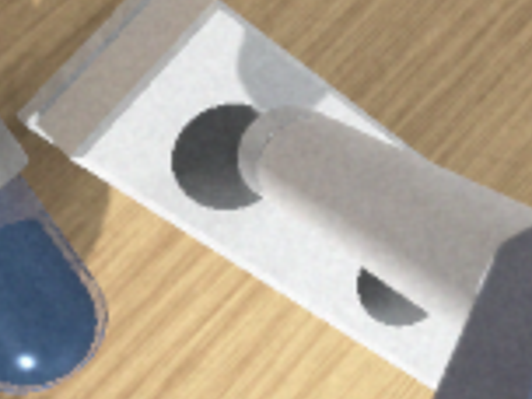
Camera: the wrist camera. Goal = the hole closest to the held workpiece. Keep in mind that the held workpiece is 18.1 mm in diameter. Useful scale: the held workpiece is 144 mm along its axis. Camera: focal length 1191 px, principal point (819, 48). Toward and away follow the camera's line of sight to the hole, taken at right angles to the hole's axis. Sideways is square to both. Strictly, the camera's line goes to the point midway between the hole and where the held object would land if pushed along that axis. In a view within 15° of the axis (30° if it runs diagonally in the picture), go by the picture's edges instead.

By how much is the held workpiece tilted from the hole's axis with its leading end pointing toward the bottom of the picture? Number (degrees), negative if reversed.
-1
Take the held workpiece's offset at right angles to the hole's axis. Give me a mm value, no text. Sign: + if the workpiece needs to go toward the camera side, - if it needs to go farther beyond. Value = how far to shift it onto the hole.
5.4
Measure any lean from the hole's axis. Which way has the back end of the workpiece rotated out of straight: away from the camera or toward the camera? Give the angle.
Away from the camera, 2°
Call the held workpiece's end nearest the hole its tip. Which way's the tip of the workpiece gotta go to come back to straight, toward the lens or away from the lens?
Away
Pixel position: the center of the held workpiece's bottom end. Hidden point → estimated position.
(288, 152)
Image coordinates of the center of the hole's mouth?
(231, 156)
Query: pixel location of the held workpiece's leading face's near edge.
(250, 131)
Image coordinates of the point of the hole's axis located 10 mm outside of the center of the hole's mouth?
(245, 165)
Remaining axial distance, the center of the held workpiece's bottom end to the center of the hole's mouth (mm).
9.1 mm
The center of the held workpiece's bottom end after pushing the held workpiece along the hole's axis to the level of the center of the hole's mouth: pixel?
(274, 145)
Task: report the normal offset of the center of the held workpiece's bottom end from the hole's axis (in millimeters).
7.8 mm
